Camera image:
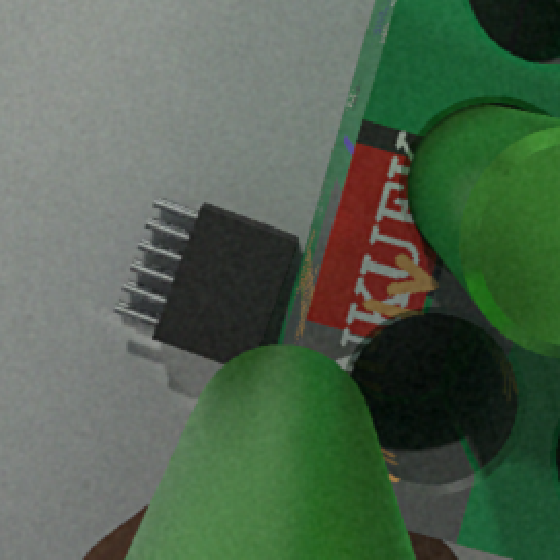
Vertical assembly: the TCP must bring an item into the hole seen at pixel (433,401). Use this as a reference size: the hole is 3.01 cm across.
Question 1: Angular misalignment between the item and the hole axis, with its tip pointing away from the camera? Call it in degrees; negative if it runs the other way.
5

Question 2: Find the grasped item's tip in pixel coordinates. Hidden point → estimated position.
(281, 434)

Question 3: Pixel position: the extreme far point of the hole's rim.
(448, 485)

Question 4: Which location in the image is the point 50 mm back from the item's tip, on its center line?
(276, 515)

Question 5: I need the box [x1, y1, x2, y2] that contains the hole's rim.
[347, 315, 518, 486]

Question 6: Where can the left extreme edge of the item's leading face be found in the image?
(204, 449)

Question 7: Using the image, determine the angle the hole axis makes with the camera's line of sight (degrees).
16°

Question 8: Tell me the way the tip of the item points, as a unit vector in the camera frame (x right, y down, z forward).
[-0.03, 0.09, 1.00]

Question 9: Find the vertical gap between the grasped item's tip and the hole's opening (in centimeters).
1.80 cm

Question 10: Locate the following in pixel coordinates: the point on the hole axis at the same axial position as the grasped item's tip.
(445, 430)

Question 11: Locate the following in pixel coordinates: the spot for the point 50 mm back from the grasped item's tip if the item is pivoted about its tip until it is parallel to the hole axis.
(276, 554)

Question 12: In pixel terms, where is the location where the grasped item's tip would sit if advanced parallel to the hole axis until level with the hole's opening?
(282, 404)
